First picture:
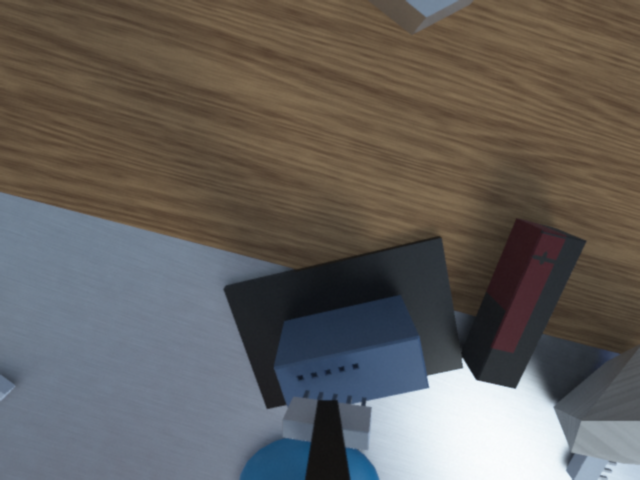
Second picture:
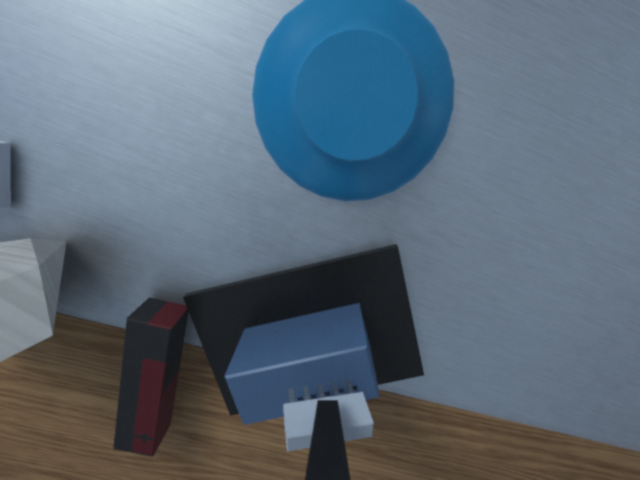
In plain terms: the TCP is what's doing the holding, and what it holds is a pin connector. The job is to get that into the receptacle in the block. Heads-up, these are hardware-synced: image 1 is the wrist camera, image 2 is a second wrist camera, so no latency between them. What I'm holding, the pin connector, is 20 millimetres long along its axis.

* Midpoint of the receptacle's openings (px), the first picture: (327, 372)
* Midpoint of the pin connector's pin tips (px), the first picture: (335, 395)
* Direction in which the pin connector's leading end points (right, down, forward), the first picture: [0.19, -0.15, 0.97]
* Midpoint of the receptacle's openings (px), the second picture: (327, 394)
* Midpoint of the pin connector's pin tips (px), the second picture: (319, 385)
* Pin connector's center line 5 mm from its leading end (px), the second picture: (322, 397)
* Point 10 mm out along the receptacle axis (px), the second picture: (327, 415)
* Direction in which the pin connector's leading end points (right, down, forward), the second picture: [-0.19, -0.39, 0.90]
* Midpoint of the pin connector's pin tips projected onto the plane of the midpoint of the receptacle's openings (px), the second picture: (319, 378)
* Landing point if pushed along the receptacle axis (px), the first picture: (335, 388)
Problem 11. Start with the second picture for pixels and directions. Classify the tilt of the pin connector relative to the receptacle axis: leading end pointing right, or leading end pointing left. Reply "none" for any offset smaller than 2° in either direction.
Left
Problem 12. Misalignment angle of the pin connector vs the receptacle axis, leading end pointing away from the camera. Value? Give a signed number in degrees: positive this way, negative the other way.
-7
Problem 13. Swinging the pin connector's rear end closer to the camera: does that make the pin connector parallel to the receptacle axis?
Yes
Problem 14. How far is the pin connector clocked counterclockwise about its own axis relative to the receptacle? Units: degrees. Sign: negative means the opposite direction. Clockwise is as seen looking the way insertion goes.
-14
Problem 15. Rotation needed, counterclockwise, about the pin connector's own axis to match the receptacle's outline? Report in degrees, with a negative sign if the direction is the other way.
+14
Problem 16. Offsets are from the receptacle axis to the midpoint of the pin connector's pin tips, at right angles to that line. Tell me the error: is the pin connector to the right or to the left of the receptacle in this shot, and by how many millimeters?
To the left, 3 millimeters
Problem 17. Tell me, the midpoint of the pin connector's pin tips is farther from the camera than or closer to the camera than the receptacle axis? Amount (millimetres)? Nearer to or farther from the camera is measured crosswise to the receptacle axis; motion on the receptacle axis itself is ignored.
Closer, 7 mm
